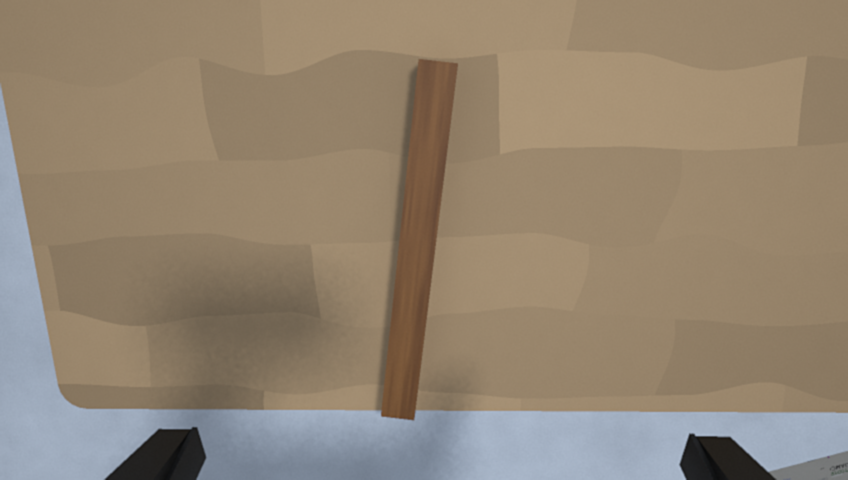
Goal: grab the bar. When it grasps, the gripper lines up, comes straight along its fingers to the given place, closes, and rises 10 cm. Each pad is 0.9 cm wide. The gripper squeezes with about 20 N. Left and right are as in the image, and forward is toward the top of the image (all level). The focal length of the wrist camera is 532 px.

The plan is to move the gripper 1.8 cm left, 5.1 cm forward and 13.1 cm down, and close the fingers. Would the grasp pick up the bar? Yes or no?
No
